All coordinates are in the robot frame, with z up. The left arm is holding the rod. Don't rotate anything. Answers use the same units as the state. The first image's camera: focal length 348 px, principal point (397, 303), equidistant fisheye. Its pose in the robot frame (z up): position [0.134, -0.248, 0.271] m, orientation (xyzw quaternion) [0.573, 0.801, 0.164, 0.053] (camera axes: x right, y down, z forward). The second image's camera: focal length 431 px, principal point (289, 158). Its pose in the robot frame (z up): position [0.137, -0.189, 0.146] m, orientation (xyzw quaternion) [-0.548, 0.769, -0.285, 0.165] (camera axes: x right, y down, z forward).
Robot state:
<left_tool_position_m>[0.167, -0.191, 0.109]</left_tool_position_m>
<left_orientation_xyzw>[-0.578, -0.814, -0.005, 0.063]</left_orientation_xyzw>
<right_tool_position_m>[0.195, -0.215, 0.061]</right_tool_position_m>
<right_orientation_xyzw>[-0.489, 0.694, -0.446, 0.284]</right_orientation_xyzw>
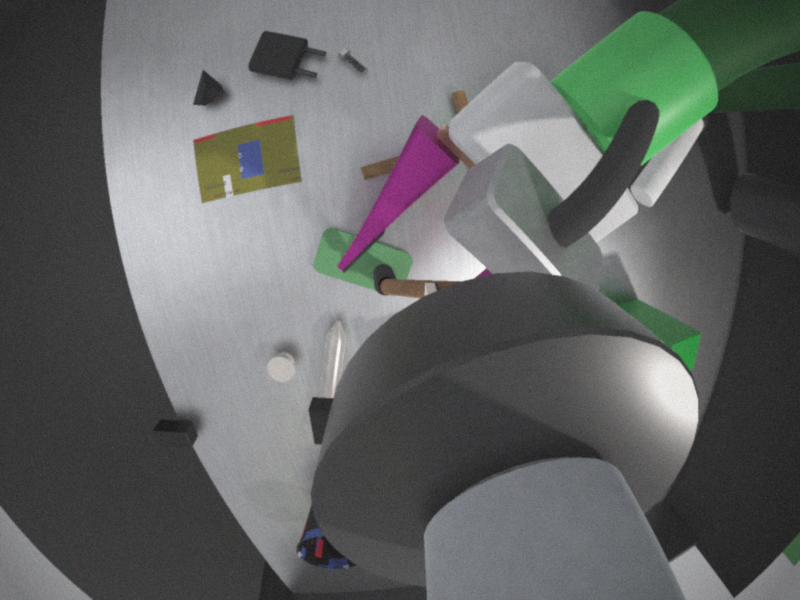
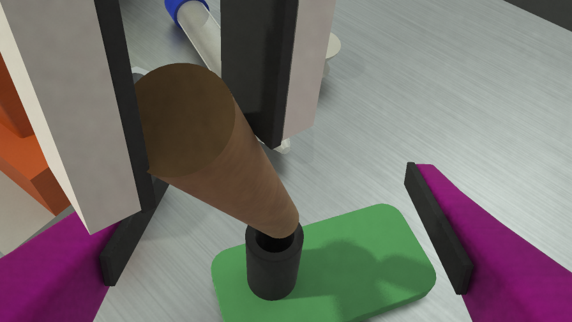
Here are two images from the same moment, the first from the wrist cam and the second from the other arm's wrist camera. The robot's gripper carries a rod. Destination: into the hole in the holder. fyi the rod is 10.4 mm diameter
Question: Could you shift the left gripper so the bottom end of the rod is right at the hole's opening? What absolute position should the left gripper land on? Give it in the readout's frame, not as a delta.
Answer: [0.169, -0.191, 0.097]
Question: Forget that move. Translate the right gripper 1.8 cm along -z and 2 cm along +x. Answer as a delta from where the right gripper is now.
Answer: [0.020, 0.000, -0.018]
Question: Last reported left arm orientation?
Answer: [-0.578, -0.814, -0.005, 0.063]
